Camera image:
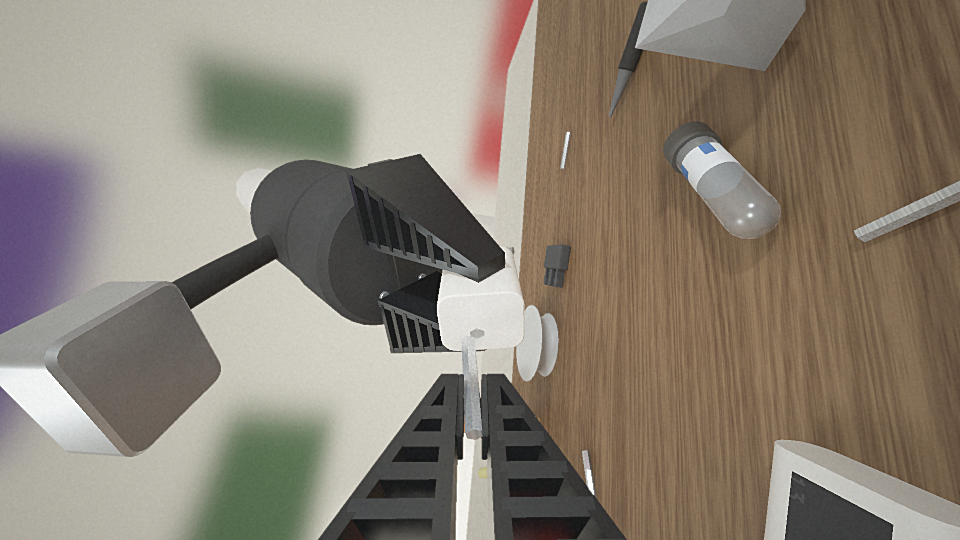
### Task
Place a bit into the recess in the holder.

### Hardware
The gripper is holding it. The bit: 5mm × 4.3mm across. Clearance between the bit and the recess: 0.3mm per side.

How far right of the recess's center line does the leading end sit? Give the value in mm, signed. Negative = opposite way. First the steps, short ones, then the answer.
Leading end at (468, 340), recess at (477, 334)
Gap along the axis ≈ 3.5 mm
Pushed straight in, it lands at (468, 334)
Its miss has a component of 9.0 px left
Scale that way ≈ 2.86 px/mm
Offset = 9.0 / 2.86 = 3.1 mm
Answer: -3.1

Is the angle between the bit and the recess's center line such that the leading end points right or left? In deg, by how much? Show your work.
Leading end at (468, 340)
30 mm back along its center line: (473, 414)
If it were straight, that would be at (466, 414)
The difference has a component of 6.5 px right
At about 3.77 px/mm, that's 6.5 / 3.77 = 1.7 mm
Its back end leans asin(1.7 / 30) = 3° that way, so its leading end points left
Answer: Left, 3°
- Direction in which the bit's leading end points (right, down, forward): [-0.07, -0.47, 0.88]
